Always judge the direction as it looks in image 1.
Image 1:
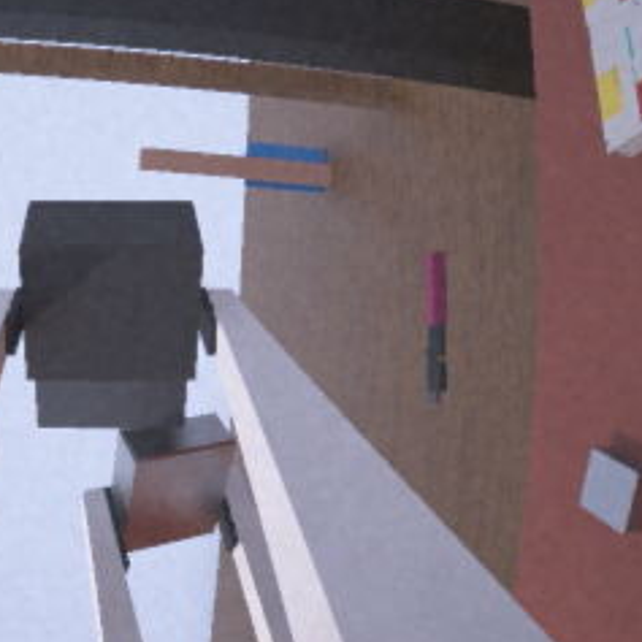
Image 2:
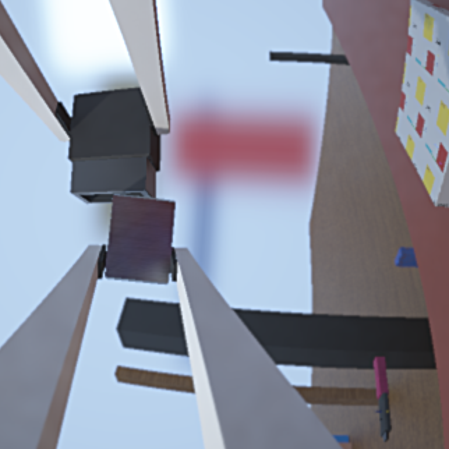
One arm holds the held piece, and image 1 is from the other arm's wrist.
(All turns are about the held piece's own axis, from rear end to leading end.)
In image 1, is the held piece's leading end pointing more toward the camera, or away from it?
toward
